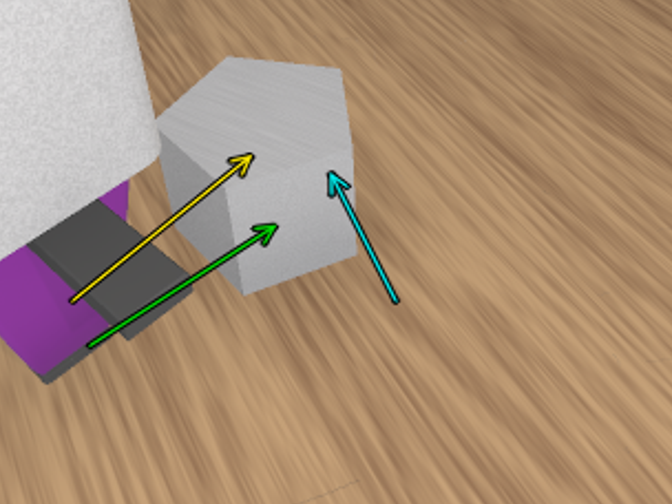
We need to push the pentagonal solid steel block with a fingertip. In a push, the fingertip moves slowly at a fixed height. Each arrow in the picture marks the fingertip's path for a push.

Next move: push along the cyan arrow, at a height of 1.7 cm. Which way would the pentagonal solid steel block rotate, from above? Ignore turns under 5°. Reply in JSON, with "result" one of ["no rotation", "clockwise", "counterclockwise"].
{"result": "counterclockwise"}
